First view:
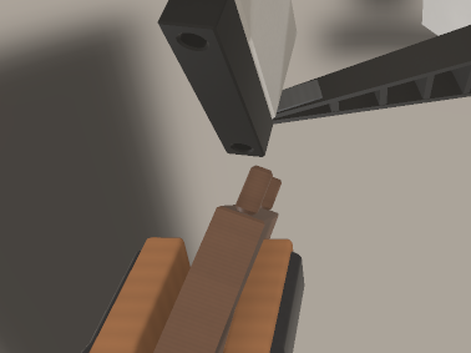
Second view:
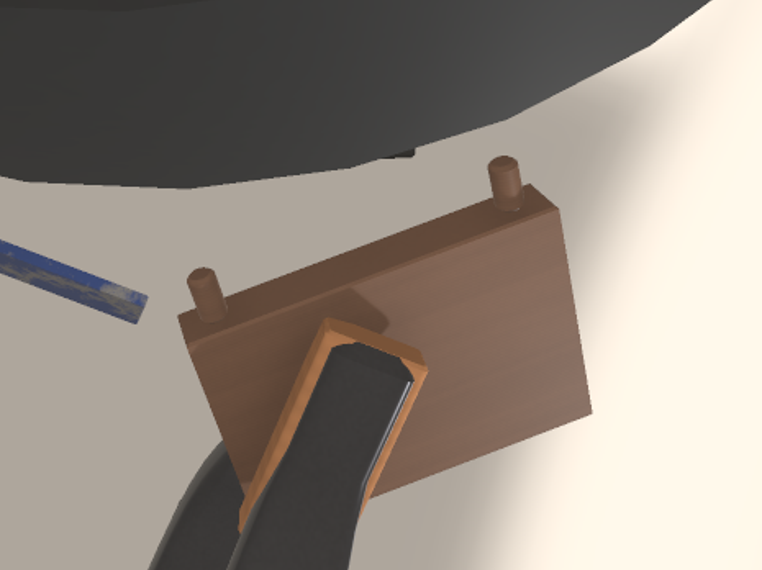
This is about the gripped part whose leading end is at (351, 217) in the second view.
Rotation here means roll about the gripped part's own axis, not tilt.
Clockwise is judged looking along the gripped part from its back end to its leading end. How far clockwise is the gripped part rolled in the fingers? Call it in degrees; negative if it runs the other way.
10
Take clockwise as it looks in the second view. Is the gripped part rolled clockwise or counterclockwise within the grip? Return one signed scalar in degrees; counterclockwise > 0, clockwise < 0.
10
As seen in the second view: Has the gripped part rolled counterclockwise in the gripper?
Yes
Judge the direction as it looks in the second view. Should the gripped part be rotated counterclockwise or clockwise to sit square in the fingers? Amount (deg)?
10 degrees clockwise
